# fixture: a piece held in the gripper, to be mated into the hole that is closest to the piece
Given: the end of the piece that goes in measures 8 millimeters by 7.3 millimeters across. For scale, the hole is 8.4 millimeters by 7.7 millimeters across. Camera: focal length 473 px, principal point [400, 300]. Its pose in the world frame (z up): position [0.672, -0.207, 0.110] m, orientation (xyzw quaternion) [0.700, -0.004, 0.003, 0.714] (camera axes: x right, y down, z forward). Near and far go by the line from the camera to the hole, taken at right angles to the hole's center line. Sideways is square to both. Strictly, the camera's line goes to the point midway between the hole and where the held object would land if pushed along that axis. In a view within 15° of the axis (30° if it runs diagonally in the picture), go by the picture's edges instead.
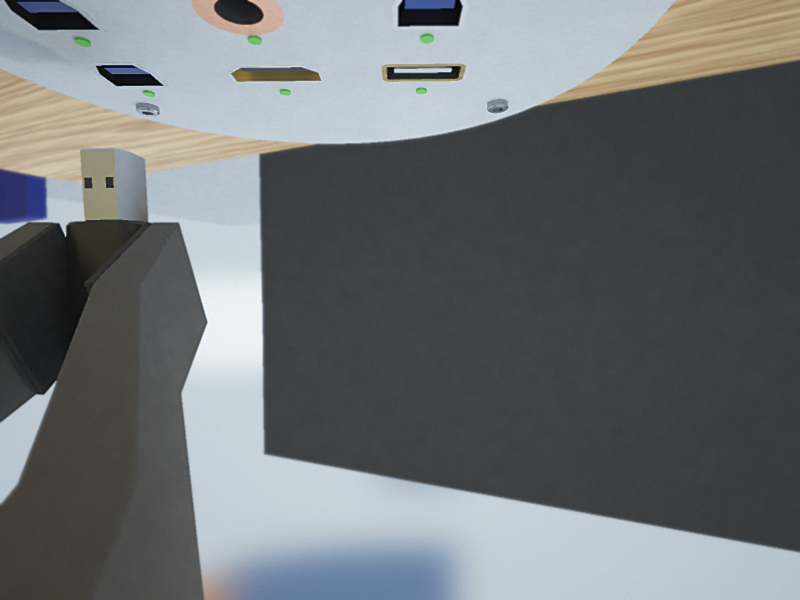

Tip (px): [110, 153]
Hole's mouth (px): [127, 75]
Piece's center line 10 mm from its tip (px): [113, 211]
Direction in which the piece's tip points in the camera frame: [-0.02, -1.00, -0.06]
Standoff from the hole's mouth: 12 mm
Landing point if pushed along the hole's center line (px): [108, 80]
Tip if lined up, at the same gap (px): [129, 149]
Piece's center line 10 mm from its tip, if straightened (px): [111, 211]
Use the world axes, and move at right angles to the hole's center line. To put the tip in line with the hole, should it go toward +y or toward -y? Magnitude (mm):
+y, 2 mm
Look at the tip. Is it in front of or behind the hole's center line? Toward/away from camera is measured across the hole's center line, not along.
Behind
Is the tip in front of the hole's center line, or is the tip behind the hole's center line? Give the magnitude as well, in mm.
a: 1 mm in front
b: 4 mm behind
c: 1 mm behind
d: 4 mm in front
b
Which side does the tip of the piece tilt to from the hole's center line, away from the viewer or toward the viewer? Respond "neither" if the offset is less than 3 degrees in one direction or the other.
neither
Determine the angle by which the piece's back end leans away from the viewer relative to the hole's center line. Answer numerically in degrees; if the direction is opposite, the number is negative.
2
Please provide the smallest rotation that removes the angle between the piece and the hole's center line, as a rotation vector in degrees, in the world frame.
[-2, -1, 0]
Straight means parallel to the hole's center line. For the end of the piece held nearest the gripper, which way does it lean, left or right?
right
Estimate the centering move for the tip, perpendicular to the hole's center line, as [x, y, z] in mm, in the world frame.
[4.3, 1.8, 0.0]
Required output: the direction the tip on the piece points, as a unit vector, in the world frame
[-0.01, 0.04, -1.00]
